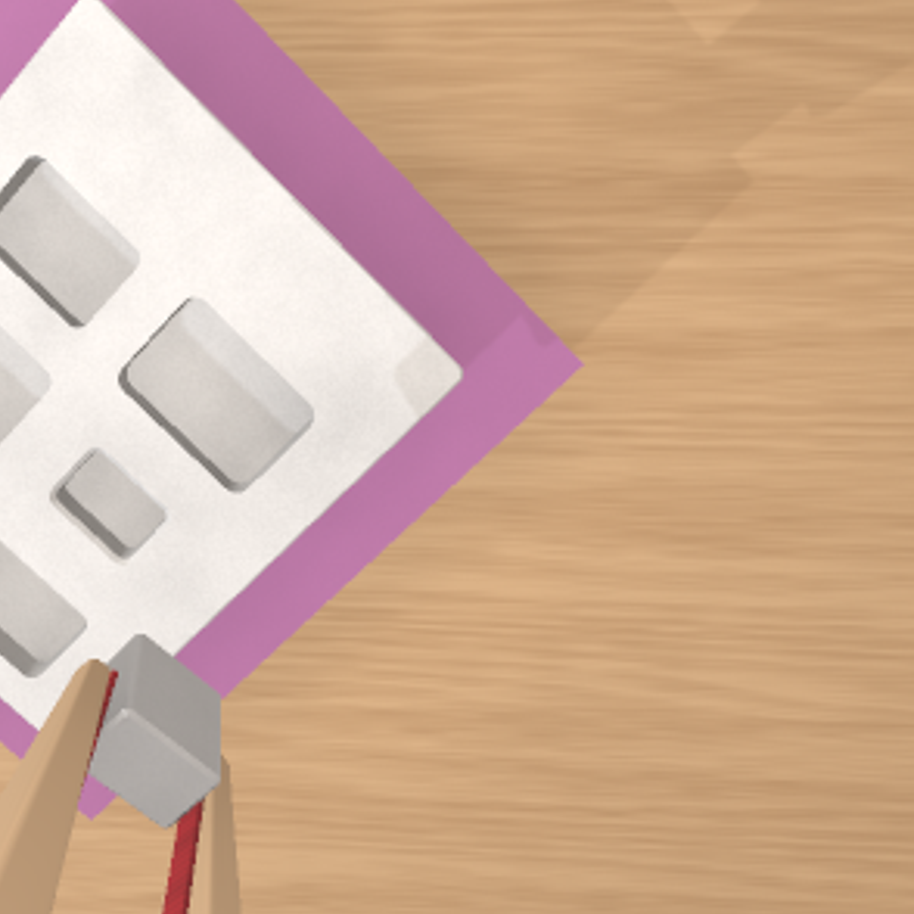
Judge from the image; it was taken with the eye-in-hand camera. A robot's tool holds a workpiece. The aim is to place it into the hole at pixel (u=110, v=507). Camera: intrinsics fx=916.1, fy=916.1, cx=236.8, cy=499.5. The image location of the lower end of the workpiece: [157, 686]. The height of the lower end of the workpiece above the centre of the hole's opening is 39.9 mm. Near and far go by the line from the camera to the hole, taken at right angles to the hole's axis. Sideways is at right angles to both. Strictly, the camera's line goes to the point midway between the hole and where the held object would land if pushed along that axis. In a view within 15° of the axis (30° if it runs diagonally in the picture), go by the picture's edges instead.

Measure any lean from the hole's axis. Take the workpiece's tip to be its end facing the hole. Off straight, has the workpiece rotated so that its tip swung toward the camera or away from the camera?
Toward the camera

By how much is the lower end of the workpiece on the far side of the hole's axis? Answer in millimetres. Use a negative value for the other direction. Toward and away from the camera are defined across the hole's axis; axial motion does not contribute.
13.2

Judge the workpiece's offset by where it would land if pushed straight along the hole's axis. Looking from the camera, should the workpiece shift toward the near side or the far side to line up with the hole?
Near side

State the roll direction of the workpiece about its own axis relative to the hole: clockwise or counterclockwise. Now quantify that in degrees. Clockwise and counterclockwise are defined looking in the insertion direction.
0°

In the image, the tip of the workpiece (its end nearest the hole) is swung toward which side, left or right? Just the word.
left
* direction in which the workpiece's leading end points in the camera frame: [-0.01, -0.36, 0.93]
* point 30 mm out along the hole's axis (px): [78, 546]
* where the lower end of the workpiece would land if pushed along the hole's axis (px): [185, 609]
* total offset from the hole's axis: 29.3 mm
